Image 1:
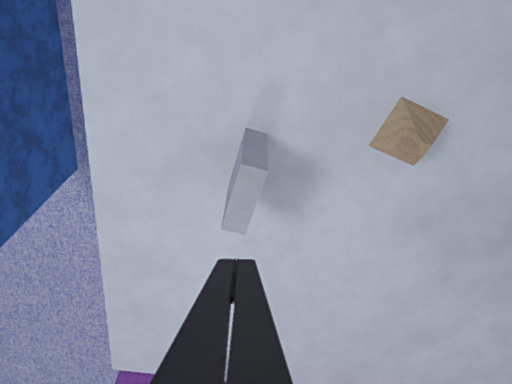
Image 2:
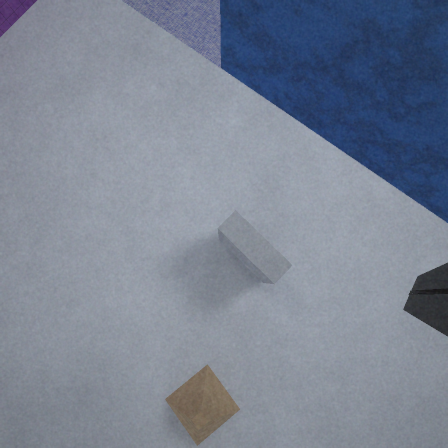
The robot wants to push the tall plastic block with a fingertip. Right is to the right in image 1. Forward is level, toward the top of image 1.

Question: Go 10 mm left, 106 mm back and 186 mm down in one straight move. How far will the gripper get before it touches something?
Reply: About 165 mm
